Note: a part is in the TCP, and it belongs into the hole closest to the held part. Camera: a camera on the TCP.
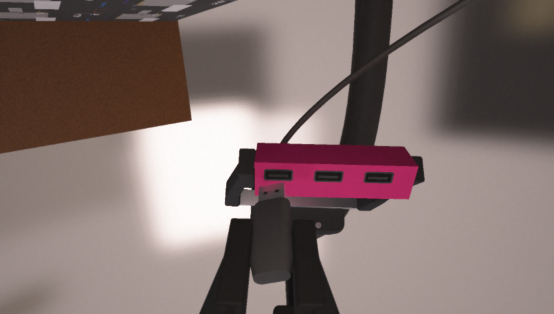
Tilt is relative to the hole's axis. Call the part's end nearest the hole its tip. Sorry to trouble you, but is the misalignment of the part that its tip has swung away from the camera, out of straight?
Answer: No

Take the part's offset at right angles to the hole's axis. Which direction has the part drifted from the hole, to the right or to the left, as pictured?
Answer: It has drifted to the left.

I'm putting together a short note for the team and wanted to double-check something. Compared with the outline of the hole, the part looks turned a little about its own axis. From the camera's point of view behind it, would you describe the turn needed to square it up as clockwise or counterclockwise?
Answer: Clockwise

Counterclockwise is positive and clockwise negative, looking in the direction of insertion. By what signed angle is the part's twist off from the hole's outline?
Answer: +15°

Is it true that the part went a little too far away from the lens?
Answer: Yes

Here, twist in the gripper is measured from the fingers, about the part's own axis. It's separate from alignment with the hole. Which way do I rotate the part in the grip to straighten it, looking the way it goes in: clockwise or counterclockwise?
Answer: clockwise

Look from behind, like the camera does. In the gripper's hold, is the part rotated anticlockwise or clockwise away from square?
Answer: It's rotated anticlockwise by 15 degrees.

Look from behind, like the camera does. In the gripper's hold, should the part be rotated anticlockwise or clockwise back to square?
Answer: It should be rotated clockwise by 15 degrees.
